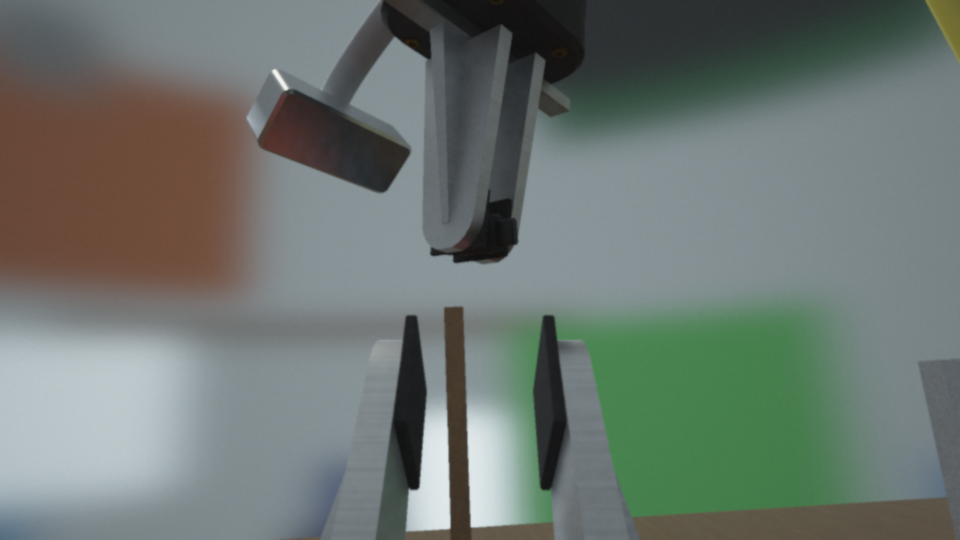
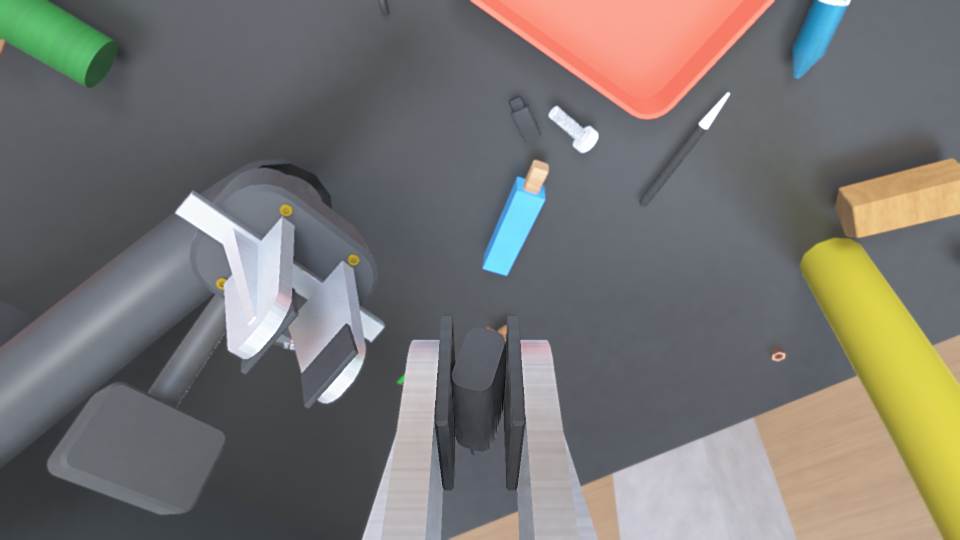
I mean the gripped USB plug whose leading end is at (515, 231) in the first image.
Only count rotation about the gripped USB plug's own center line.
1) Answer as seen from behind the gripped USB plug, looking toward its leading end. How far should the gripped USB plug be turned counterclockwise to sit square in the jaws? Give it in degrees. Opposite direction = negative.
16
